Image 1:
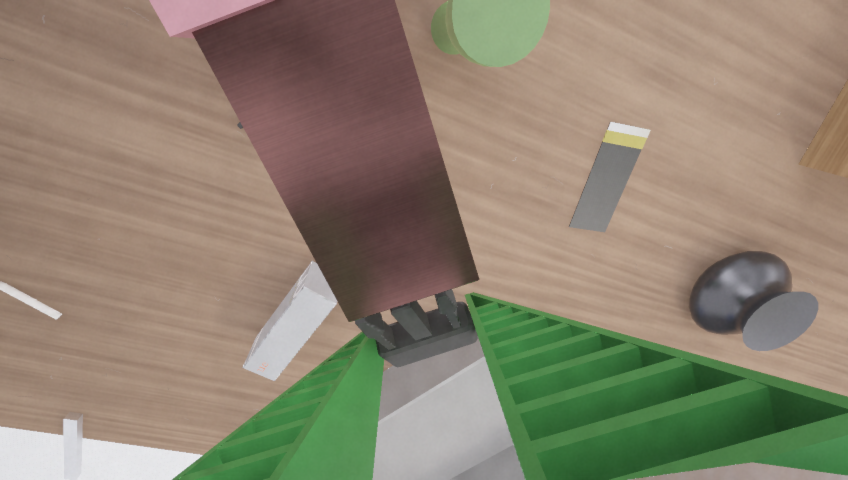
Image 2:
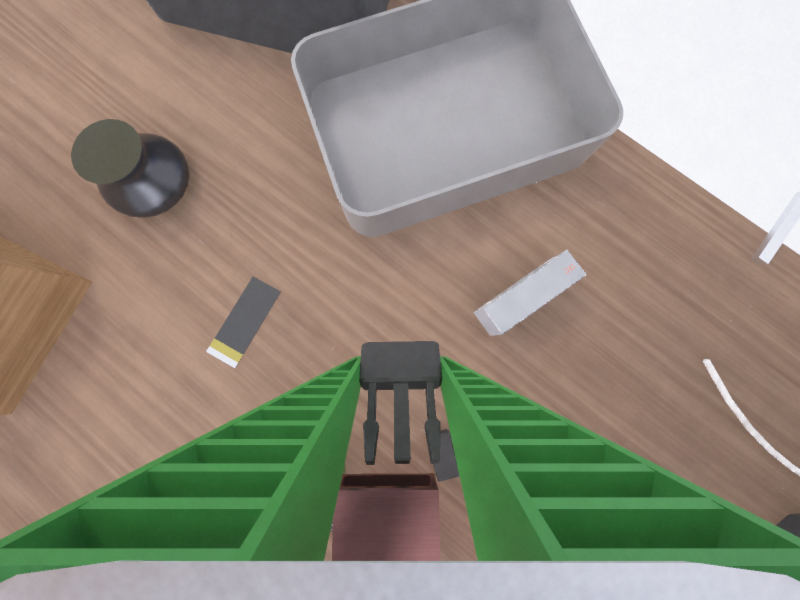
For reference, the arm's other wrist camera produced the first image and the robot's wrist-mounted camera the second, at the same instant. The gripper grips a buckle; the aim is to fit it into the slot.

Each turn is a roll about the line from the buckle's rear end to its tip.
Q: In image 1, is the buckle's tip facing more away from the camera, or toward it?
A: toward
